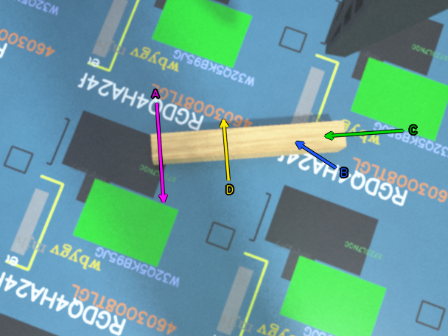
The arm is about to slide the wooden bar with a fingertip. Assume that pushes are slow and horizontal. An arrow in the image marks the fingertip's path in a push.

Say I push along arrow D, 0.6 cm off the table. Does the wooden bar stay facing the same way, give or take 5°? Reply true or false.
false
